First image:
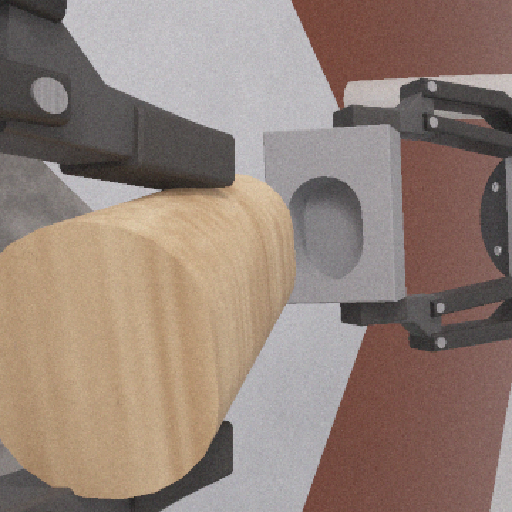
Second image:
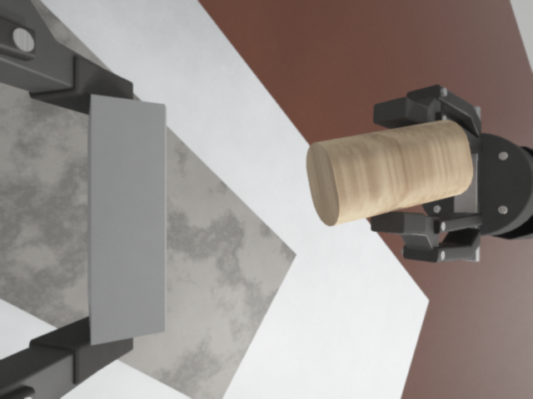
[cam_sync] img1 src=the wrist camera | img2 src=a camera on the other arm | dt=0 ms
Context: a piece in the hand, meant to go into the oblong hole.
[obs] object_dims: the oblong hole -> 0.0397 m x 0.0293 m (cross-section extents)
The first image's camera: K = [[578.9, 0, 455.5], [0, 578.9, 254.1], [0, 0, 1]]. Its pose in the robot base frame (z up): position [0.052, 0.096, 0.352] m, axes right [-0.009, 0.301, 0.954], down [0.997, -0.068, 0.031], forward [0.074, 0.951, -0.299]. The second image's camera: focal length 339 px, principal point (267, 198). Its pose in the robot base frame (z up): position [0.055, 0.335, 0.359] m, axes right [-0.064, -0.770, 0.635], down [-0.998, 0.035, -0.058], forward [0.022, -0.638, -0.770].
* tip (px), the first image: (236, 251)
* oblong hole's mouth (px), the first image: (324, 229)
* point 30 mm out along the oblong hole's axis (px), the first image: (293, 227)
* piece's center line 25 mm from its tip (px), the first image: (206, 277)
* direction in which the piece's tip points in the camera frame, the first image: [-0.12, -0.22, 0.97]
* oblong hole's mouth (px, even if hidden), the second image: (150, 200)
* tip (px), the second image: (321, 185)
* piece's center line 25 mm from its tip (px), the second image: (368, 174)
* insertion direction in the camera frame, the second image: [-0.88, 0.00, -0.48]
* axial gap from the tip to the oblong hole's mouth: 74.1 mm
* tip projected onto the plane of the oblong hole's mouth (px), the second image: (152, 180)
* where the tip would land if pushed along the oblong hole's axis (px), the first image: (333, 247)

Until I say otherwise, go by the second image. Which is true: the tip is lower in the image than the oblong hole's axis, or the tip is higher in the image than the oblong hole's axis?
higher

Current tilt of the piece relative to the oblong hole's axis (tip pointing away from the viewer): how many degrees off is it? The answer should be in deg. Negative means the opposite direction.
+13

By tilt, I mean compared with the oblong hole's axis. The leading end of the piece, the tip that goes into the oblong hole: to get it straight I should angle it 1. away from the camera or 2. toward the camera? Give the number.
2

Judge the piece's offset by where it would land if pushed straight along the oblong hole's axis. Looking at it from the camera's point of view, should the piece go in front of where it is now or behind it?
behind

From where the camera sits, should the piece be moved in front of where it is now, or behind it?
behind

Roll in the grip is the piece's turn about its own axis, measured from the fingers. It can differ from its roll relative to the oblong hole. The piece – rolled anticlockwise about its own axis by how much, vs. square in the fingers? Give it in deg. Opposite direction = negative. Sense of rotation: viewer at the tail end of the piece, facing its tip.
+1

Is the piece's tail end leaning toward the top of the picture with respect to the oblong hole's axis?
yes

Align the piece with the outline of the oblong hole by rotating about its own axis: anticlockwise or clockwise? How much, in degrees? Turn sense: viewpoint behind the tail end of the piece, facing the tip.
2° anticlockwise

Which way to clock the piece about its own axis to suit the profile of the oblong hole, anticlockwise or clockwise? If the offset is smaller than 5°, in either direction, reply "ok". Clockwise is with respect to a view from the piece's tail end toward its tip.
ok
